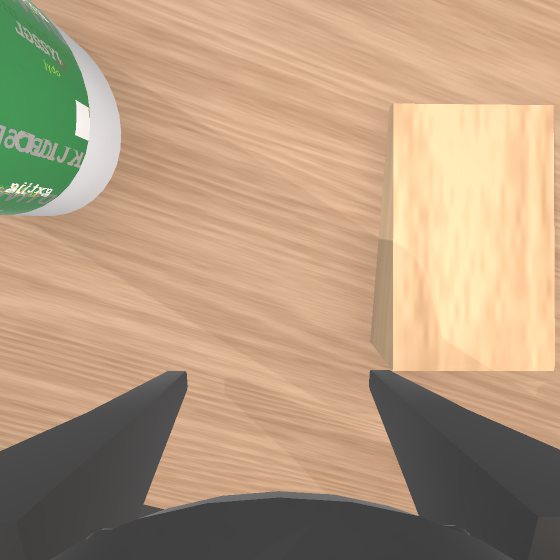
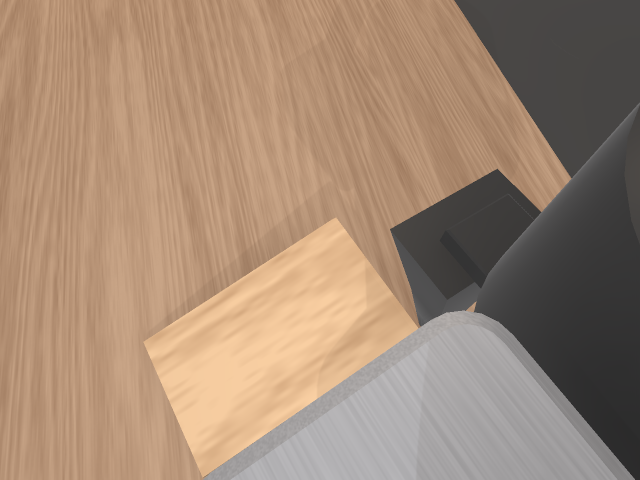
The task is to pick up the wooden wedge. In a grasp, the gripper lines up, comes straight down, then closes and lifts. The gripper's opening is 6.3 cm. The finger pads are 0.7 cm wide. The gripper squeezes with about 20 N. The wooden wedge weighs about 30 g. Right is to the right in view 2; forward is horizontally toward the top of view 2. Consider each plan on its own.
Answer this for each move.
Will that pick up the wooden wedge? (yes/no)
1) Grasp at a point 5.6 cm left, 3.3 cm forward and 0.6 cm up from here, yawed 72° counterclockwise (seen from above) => no
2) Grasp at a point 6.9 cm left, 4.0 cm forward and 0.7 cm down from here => no
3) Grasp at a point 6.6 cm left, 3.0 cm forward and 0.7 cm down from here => yes
